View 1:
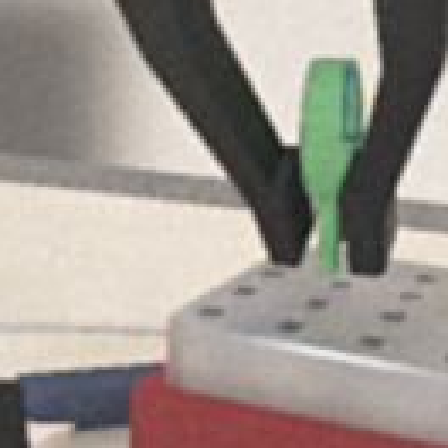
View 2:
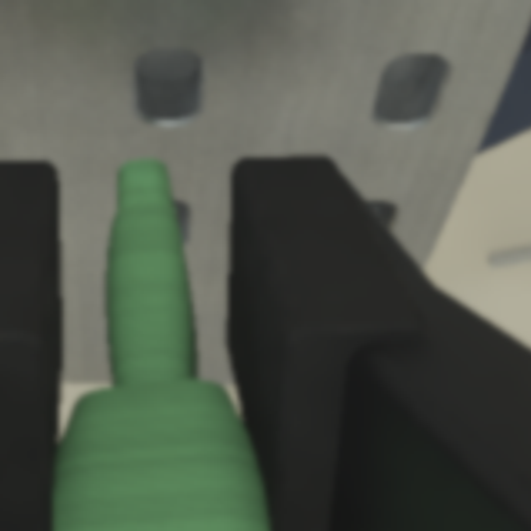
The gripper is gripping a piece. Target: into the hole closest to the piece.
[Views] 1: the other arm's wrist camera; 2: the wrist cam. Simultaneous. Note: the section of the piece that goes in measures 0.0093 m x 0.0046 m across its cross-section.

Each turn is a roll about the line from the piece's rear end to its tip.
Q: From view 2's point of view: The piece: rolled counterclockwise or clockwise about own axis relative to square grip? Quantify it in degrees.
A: 9° counterclockwise
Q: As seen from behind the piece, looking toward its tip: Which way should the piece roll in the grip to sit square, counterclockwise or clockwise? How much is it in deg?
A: 9° clockwise
